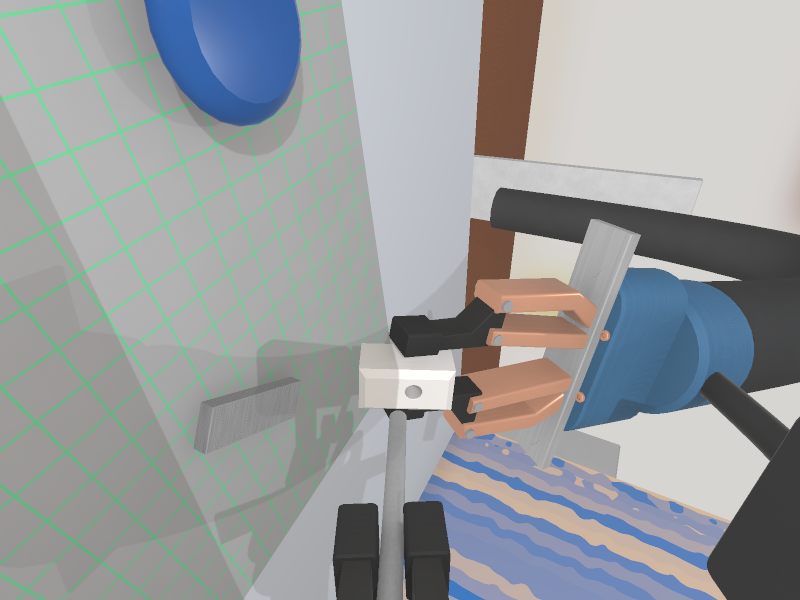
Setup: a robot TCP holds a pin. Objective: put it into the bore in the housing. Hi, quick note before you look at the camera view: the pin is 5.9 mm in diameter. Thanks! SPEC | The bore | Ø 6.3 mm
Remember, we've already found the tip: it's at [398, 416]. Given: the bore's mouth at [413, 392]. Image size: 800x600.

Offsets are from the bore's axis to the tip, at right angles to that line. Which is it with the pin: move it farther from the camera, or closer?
Move it closer to the camera, 0.7 mm.
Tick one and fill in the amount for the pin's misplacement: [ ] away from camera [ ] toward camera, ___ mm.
Away from camera, 0.7 mm
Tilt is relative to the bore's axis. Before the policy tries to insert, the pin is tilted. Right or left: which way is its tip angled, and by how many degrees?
Right, 3 degrees
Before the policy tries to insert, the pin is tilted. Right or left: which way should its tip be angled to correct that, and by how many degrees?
Left, 3 degrees
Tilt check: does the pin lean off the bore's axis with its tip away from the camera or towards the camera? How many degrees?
1 degree away
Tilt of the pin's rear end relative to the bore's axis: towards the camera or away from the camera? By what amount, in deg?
1 degree towards
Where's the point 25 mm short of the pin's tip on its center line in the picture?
[395, 473]
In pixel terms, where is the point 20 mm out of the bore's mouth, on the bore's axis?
[416, 431]
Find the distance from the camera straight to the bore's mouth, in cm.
16.7 cm
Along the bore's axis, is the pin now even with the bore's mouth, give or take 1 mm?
no
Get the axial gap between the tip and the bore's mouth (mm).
11.5
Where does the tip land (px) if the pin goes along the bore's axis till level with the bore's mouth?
[397, 394]
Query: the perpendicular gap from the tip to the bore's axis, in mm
6.0
